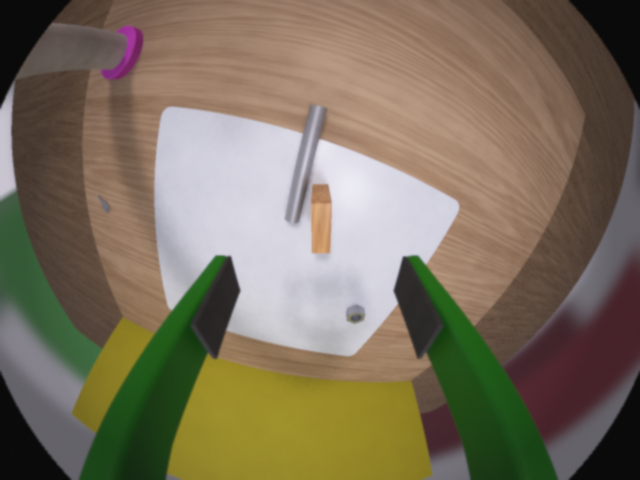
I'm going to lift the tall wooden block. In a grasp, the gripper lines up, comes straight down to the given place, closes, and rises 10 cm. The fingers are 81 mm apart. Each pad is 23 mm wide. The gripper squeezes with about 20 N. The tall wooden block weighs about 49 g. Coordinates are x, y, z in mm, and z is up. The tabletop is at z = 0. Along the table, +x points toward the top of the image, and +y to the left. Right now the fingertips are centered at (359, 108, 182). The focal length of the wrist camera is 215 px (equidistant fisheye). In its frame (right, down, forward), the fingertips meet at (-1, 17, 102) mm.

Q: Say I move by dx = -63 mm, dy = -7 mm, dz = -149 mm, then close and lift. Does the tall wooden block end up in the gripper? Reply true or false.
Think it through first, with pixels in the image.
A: Open fingertips: (289, 237) and (355, 237)
Their height above the table: 34 mm
Way in: clear.
The fingers overlap it by 36 mm from their tips.
Width at the pads: 20 mm
Once gripped, the pads press on it head-on.
Weight: about 49 g
Center of mass: (320, 215), 26 mm horizontally from the middle of where it's gripped
The pads can hold that.
Answer: true

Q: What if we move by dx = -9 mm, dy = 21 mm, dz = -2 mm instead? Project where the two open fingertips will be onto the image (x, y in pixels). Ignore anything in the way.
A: (207, 283) and (353, 286)

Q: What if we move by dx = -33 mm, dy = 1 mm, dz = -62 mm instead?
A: (266, 257) and (365, 257)
